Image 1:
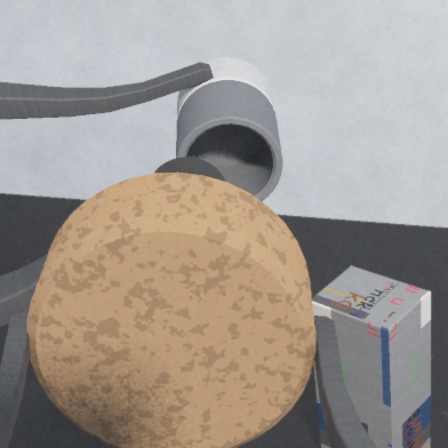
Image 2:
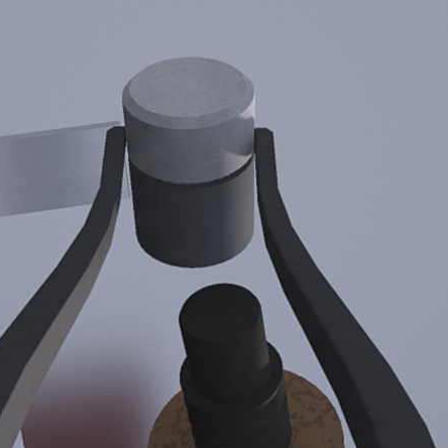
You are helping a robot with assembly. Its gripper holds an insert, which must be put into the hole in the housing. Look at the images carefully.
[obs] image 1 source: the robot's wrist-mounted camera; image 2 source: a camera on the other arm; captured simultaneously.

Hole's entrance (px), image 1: (229, 166)
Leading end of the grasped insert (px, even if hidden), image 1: (187, 194)
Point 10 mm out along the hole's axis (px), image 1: (230, 187)
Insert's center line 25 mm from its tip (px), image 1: (182, 243)
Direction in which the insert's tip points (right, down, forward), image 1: [0.04, -0.55, 0.84]
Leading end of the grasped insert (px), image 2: (219, 311)
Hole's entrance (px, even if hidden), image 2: (195, 228)
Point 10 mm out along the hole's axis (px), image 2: (196, 261)
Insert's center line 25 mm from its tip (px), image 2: (233, 383)
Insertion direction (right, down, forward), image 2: [-0.03, -0.81, -0.58]
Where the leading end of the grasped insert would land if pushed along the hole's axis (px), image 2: (217, 255)
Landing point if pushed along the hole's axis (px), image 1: (188, 159)
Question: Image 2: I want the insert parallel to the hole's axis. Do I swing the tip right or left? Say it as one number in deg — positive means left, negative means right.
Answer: -6
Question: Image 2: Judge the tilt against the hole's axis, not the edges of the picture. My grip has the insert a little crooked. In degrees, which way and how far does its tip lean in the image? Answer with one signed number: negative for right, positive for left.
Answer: 6°
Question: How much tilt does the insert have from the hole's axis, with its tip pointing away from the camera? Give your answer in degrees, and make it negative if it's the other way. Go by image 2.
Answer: 1
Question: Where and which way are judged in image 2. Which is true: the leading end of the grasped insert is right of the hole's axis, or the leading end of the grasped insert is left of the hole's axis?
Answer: Right
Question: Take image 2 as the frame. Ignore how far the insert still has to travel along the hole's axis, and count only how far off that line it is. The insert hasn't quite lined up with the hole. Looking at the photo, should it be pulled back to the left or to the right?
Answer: It should be pulled back to the left.
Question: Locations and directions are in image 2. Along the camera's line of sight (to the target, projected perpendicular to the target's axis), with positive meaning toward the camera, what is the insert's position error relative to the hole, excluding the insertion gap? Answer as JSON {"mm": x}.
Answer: {"mm": 9}
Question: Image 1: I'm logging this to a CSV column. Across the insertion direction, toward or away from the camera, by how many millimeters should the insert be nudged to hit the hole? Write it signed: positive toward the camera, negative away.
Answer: -2
